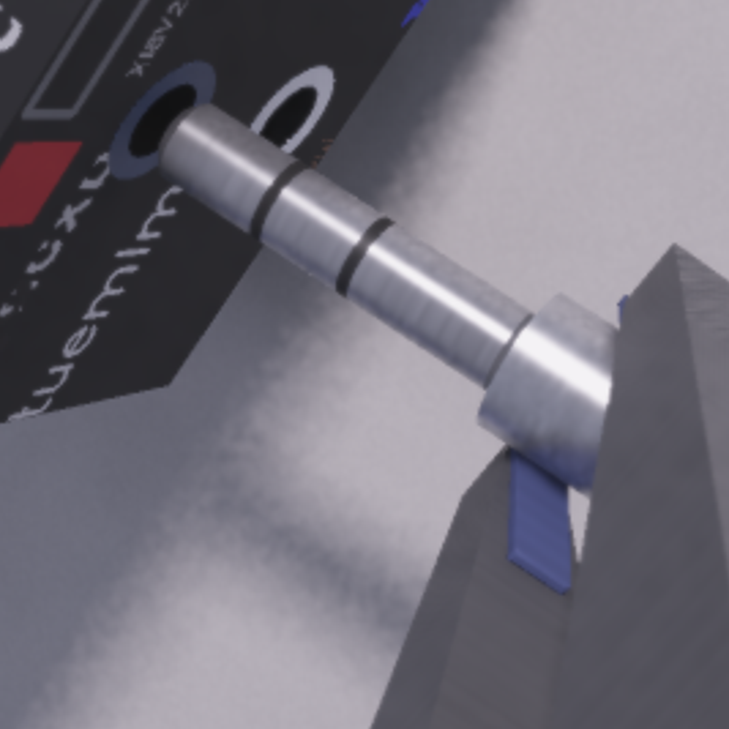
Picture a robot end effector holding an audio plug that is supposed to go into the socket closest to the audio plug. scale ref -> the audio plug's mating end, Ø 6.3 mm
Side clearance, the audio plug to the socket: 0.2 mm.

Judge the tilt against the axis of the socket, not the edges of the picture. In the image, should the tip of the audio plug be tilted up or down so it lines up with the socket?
up

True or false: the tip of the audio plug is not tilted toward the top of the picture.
True

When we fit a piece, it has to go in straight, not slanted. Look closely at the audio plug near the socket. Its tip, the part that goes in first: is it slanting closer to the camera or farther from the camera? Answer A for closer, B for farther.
A
